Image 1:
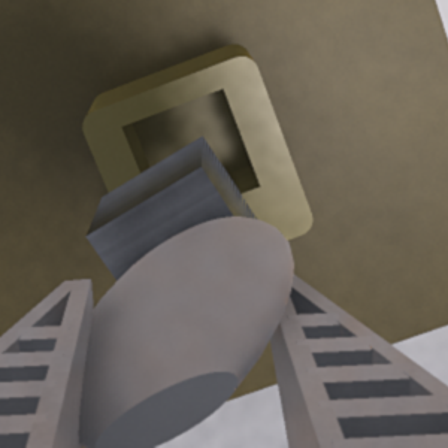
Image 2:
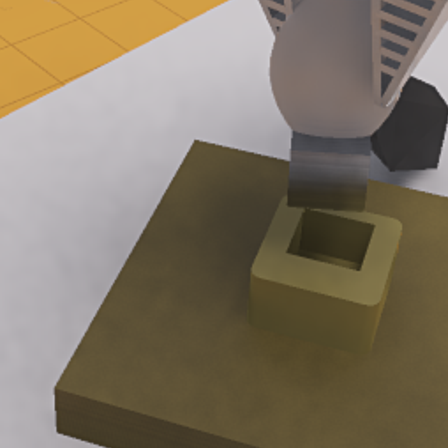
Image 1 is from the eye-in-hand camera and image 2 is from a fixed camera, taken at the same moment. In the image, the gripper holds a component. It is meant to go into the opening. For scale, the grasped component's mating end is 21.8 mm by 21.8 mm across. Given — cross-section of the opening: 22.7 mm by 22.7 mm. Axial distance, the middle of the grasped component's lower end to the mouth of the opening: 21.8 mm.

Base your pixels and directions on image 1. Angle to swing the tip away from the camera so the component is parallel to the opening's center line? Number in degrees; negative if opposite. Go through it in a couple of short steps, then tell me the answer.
Tip at [184, 213]
50 mm back along its center line: [170, 354]
If it were straight, that would be at [187, 350]
The difference has a component of 4.2 px away from the camera
At about 7.47 px/mm, that's 4.2 / 7.47 = 0.6 mm
Its back end leans asin(0.6 / 50) = 1° that way, so its tip points toward the camera
=> 1

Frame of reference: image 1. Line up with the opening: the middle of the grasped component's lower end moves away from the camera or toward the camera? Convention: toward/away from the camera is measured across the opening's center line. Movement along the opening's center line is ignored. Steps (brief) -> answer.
Image 1: tip at [184, 213], opening at [191, 157]
Image 2: tip at [326, 187], opening at [331, 238]
Let g be the gap along the axis, d the offset away from image 1's camera, and s the offset to the right in image 1
s ≈ -1.8 mm
In image 1 it looks 10.3 mm out along the axis: 0.27 g + 0.96 d + 0.02 s = 10.3
In image 2 it looks 14.5 mm out along the axis: 0.76 g - 0.58 d - 0.29 s = 14.5
Solving: g = 21.9 mm, d = 4.6 mm
=> toward

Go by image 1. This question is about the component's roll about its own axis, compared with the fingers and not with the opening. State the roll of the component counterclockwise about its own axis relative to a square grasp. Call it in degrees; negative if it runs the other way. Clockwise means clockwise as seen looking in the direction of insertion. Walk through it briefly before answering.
Across its tip, its midline runs from [137, 241] to [232, 184]
Square in the fingers, that would run from [128, 214] to [240, 211]
So it's rolled about 30° counterclockwise
=> 30

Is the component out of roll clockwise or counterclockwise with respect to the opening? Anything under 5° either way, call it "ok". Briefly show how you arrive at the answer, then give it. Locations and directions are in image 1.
Across its tip, its midline runs from [137, 241] to [232, 184]
Matched to the opening, that would run from [132, 231] to [237, 194]
So it's rolled about 12° counterclockwise
=> counterclockwise

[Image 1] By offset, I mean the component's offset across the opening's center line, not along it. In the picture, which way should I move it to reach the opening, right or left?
right

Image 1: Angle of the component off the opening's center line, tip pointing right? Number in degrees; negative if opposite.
2
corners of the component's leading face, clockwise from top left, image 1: [106, 196], [201, 138], [262, 230], [167, 285]
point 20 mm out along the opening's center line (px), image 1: [193, 185]
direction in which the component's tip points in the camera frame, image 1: [0.04, -0.21, 0.98]
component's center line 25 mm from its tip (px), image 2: [332, 115]
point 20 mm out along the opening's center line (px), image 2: [339, 187]
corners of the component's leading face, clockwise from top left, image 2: [292, 163], [362, 168], [362, 212], [288, 207]
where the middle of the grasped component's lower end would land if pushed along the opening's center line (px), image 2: [318, 243]
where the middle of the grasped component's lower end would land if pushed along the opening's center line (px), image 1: [183, 178]

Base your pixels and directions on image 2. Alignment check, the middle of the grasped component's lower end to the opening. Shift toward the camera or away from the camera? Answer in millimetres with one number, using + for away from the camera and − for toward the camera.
3.3

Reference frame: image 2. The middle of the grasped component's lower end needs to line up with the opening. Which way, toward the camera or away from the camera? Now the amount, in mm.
3.3 mm away
